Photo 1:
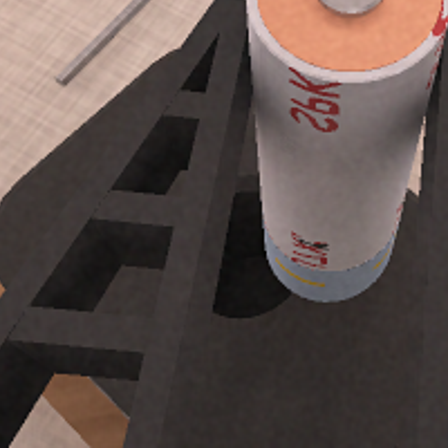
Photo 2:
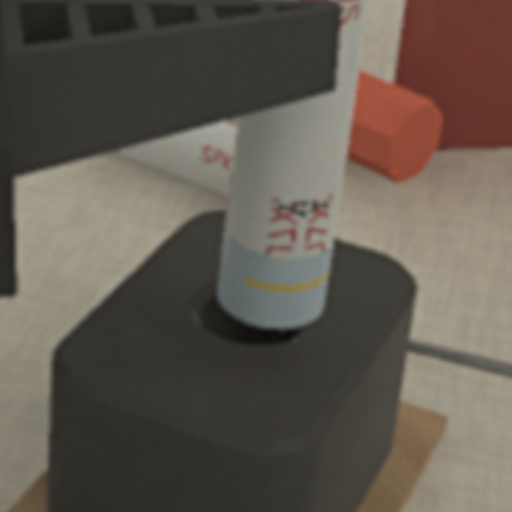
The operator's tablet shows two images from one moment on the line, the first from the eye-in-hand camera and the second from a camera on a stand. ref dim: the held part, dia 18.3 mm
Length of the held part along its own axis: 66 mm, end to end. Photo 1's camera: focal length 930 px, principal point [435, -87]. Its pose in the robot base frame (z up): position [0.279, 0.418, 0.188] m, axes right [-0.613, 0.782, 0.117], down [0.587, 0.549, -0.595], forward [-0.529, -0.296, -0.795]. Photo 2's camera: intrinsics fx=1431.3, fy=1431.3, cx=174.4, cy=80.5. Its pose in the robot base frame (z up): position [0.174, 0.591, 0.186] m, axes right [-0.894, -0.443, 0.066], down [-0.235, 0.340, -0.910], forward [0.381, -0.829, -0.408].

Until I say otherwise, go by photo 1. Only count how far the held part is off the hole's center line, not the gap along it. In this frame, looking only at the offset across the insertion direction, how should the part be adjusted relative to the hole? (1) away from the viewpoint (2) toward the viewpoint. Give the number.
1
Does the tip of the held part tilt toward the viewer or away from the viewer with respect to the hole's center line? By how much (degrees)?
Toward, 1.1 degrees
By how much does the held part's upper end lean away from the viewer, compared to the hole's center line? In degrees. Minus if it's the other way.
1.1
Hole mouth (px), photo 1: [245, 248]
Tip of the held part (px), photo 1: [329, 236]
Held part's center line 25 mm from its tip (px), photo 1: [335, 167]
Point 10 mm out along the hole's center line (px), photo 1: [241, 226]
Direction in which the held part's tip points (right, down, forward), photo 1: [-0.12, 0.61, 0.78]
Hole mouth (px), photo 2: [252, 309]
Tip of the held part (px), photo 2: [270, 299]
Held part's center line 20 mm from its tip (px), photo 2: [283, 197]
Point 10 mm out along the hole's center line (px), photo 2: [256, 262]
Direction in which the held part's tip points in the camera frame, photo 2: [-0.08, 0.91, 0.41]
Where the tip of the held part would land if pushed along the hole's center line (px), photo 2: [264, 349]
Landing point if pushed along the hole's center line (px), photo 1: [327, 257]
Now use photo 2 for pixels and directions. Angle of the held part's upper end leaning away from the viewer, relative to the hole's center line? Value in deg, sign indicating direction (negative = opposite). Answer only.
0.3
